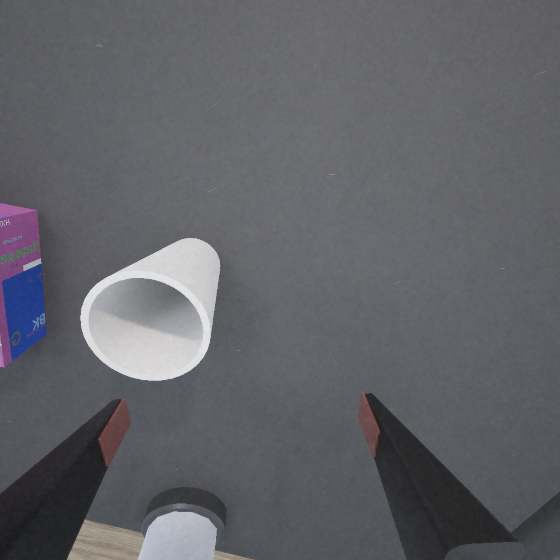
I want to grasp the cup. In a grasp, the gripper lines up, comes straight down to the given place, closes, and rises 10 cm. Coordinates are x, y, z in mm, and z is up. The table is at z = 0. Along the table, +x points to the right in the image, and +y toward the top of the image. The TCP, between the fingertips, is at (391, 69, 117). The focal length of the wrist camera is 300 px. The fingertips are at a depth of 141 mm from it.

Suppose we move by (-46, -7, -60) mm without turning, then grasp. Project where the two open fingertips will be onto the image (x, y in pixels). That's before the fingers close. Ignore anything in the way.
(97, 349) and (264, 347)

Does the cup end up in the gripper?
No
